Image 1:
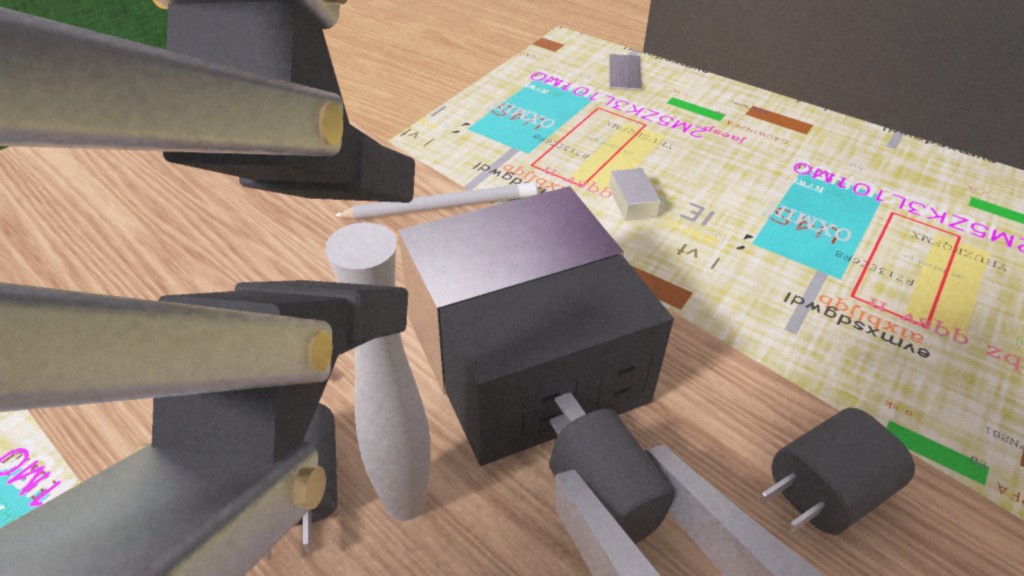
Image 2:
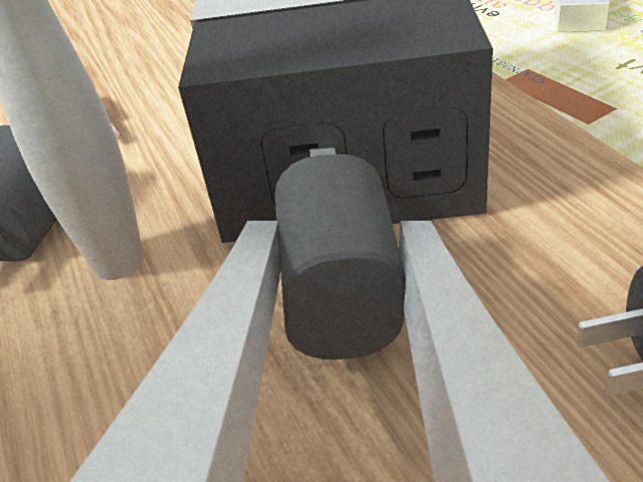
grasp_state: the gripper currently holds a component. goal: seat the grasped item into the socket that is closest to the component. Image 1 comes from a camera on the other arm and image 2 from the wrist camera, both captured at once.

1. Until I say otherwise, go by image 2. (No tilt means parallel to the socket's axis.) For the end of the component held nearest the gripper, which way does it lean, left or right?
right
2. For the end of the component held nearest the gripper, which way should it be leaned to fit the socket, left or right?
left
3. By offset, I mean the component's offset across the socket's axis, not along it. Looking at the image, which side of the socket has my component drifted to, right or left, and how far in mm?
Right, 4.0 mm
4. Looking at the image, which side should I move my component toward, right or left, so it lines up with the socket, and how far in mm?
Left, 4.0 mm
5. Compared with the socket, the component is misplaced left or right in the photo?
Right
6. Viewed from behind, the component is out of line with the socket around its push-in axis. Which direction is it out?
Clockwise
